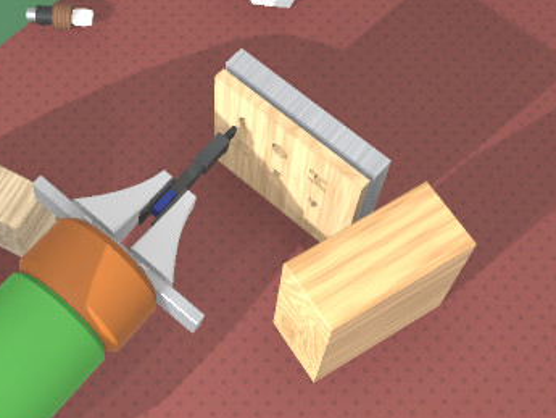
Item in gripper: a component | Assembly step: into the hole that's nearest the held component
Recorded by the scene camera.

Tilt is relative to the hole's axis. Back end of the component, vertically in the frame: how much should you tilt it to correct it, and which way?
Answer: 3°, up
